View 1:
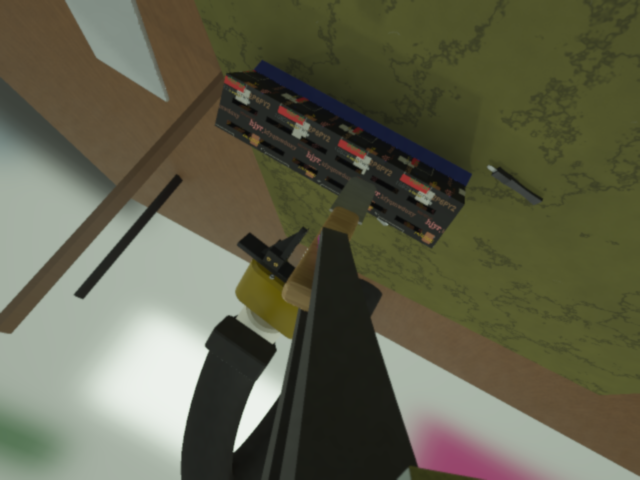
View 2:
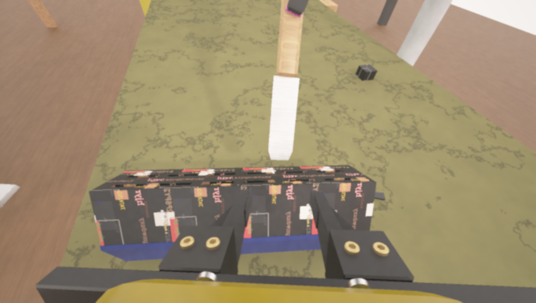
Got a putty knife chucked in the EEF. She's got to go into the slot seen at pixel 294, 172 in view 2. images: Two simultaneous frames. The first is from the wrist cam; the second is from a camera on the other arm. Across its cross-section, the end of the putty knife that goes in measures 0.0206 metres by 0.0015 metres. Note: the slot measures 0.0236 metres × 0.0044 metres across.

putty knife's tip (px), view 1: [365, 181]
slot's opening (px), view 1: [384, 184]
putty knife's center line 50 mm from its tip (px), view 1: [351, 205]
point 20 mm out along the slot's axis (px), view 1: [379, 193]
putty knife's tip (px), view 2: [279, 159]
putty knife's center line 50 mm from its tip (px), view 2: [284, 99]
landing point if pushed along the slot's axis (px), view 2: [279, 172]
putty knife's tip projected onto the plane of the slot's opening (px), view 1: [368, 176]

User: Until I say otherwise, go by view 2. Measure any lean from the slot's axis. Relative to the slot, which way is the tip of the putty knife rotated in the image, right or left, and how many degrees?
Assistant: Left, 4 degrees

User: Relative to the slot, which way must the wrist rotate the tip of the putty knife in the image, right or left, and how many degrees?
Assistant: Right, 4 degrees

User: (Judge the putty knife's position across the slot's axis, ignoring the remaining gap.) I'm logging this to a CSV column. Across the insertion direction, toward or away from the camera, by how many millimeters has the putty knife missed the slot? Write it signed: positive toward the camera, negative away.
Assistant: 3.0

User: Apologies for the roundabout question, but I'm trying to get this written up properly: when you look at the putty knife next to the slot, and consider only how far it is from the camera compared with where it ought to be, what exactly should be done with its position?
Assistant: Move it farther from the camera

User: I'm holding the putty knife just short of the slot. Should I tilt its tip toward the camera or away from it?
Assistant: Away from the camera.

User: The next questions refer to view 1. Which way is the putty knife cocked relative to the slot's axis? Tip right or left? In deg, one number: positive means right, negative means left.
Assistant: -5

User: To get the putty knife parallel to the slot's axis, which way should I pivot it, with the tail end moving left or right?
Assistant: left

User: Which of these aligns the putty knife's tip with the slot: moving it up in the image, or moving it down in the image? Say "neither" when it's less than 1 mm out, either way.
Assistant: down

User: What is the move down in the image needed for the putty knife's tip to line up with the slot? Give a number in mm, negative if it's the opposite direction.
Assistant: +5.2
